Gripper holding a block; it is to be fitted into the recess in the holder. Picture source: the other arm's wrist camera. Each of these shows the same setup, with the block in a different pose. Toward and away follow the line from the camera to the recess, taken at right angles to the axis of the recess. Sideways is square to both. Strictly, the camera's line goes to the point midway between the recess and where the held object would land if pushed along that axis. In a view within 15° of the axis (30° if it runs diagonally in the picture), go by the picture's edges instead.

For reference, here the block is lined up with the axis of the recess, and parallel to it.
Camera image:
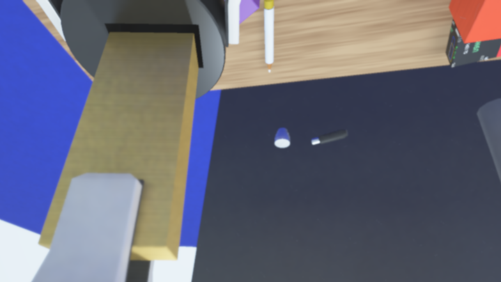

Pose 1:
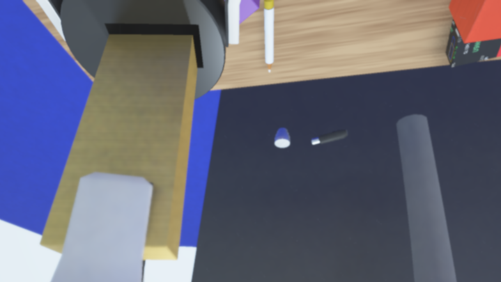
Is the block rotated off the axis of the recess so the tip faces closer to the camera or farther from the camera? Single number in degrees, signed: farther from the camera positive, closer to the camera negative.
0

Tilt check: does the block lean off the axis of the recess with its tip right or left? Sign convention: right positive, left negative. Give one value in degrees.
0

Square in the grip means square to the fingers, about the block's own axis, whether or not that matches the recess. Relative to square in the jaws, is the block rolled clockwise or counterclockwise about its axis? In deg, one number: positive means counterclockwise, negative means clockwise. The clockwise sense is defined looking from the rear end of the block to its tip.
15

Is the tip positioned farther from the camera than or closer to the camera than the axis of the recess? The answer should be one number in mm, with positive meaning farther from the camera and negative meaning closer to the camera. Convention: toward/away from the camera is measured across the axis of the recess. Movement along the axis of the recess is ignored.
1
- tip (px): (156, 52)
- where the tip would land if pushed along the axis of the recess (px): (156, 49)

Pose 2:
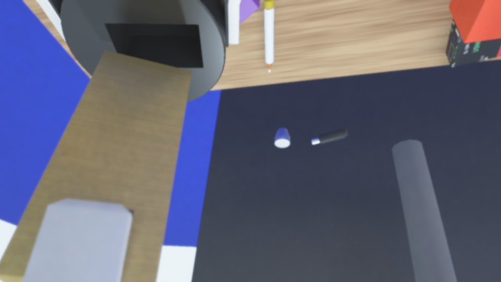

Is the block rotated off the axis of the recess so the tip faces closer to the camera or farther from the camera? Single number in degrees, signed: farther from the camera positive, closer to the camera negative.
7

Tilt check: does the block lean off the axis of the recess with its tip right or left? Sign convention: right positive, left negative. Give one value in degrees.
3

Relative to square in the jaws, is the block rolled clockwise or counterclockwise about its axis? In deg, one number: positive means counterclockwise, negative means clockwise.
0

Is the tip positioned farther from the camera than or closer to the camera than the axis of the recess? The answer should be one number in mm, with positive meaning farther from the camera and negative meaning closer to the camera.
4
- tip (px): (149, 78)
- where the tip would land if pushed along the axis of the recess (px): (154, 55)

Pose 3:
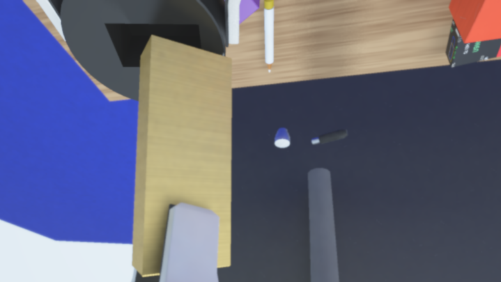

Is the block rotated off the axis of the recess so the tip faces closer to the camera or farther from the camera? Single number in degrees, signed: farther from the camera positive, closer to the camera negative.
-21

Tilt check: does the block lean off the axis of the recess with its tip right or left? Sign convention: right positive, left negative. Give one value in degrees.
-8

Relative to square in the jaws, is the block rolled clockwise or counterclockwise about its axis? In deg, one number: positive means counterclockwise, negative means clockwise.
6

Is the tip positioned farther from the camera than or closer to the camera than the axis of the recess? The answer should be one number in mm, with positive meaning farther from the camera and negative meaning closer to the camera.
-4
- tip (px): (186, 56)
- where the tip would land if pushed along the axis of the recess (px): (187, 46)

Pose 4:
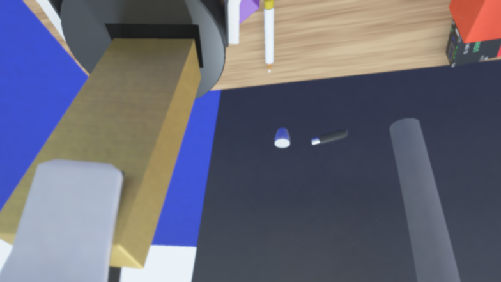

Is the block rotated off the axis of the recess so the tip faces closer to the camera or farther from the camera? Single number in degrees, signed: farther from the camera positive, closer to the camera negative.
4

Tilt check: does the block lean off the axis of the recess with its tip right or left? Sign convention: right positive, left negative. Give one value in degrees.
8

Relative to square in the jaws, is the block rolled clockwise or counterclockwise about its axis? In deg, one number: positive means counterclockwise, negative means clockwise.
19

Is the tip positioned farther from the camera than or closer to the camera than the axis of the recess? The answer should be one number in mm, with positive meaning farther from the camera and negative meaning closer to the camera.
1
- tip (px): (159, 58)
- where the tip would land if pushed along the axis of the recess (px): (161, 50)

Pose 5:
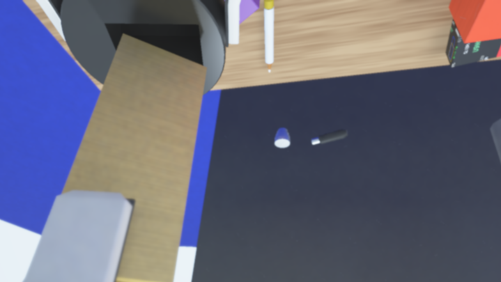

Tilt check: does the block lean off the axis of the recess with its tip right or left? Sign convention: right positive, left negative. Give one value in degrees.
3

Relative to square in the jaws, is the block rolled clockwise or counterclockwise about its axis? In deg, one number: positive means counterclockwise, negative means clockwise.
-25

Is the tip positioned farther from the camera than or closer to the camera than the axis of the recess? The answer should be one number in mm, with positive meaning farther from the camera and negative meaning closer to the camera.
1
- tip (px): (162, 66)
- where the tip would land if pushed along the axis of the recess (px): (165, 51)

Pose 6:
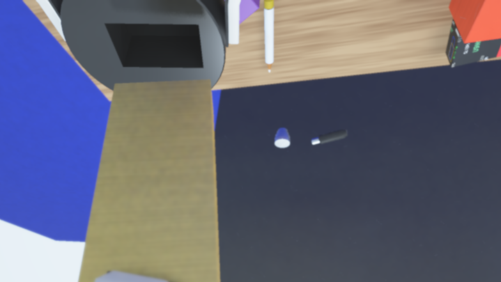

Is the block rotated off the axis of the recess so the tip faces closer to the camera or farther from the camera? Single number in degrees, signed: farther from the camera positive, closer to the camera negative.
2

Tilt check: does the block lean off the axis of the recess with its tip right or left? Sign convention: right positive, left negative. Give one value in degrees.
-4

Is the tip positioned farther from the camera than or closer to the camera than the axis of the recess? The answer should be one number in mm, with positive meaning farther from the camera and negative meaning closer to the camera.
-3
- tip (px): (167, 98)
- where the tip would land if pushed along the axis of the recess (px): (176, 46)

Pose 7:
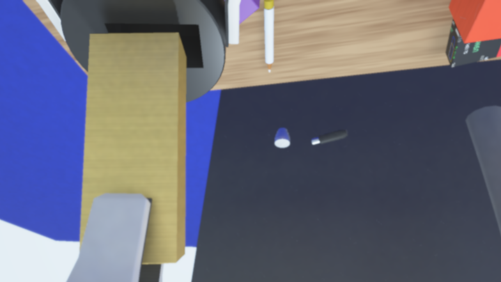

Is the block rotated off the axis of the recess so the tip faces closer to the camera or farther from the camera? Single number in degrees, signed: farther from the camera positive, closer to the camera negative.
-18

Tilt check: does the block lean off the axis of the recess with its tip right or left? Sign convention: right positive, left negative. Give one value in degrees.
-10

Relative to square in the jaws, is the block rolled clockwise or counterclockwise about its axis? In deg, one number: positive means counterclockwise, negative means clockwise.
0

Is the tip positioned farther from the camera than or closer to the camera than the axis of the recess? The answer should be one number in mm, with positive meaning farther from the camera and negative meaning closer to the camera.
-2
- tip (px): (141, 45)
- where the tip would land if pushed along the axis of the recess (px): (143, 38)
